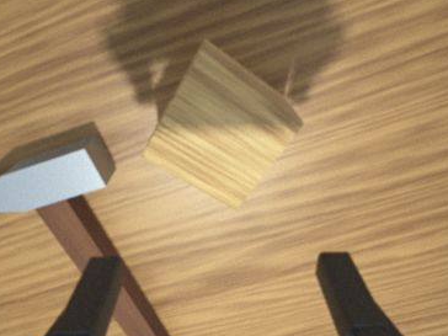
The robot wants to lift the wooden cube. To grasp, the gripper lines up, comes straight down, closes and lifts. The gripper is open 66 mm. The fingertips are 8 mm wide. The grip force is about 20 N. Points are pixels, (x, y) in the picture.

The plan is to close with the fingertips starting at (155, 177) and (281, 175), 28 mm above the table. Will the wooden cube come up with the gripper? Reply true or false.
false
